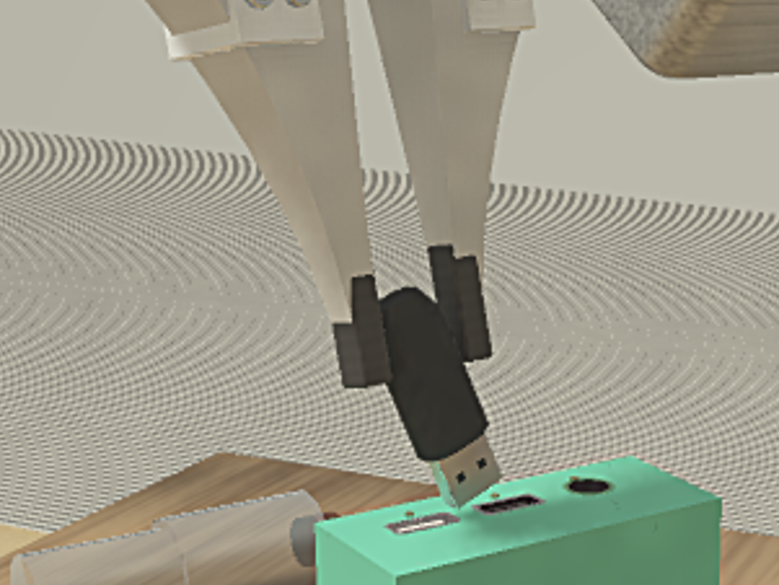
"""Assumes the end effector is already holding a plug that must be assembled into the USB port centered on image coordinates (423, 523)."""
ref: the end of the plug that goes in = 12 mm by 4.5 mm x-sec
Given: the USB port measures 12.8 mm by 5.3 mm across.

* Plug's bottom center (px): (475, 491)
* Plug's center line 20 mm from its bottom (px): (439, 407)
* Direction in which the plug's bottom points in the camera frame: [0.26, 0.85, 0.46]
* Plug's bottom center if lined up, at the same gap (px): (422, 502)
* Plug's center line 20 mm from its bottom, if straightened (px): (473, 395)
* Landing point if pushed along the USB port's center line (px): (475, 512)

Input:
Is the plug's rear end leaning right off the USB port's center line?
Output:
No

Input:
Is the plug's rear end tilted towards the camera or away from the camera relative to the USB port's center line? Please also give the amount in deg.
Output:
8° towards

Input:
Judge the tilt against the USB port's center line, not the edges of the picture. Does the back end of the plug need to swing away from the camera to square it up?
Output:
Yes

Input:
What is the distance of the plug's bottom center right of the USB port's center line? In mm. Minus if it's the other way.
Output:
10.2

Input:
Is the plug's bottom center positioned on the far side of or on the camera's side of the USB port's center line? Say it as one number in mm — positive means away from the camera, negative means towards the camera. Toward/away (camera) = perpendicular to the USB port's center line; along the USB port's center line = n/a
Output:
5.4

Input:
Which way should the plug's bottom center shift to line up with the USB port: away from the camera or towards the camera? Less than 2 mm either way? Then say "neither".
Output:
Towards

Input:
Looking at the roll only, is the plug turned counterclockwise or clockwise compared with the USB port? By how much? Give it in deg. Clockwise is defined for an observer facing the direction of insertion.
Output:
4° counterclockwise

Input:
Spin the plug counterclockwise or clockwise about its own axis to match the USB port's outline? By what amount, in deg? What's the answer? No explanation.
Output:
4° clockwise

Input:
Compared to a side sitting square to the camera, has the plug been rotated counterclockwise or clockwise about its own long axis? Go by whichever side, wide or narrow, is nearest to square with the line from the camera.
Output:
Counterclockwise

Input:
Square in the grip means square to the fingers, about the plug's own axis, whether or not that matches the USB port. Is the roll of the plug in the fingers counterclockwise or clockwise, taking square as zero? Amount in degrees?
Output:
9° clockwise
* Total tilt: 21°
